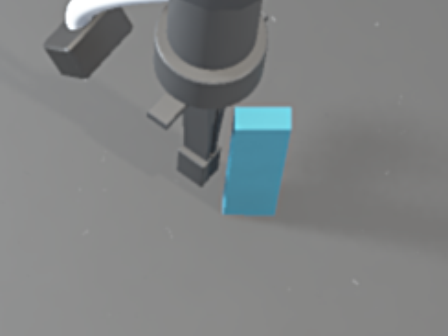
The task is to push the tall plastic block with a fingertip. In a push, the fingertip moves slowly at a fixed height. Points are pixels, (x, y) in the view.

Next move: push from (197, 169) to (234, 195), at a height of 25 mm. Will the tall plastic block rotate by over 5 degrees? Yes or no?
Yes
